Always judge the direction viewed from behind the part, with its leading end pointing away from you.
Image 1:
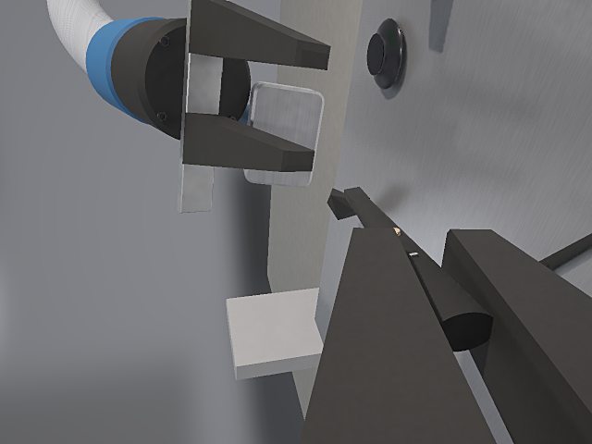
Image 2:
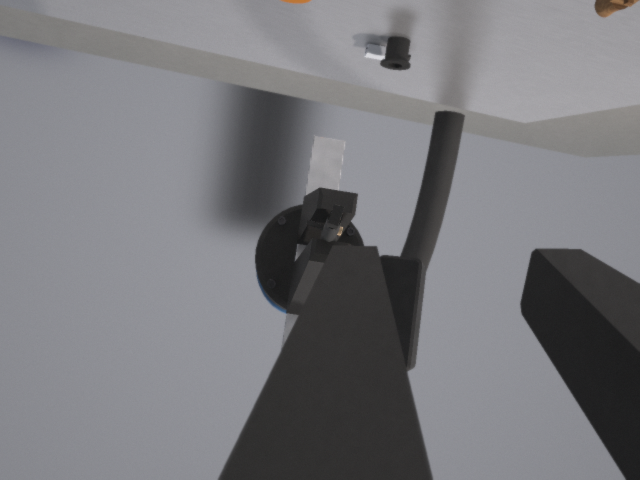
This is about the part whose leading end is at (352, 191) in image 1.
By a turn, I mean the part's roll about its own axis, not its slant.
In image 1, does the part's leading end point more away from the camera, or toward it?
away

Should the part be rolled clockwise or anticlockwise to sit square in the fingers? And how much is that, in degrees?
clockwise, 9.8 degrees

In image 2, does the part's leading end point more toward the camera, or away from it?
toward
